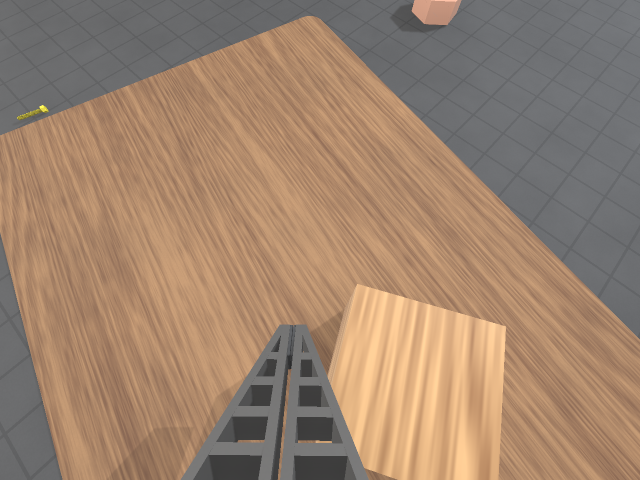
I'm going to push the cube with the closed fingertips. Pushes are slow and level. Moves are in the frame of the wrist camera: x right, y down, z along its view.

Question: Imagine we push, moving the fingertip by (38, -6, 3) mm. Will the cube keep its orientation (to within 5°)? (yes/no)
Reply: no

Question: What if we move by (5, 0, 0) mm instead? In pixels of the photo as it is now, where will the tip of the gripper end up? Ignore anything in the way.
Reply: (306, 331)
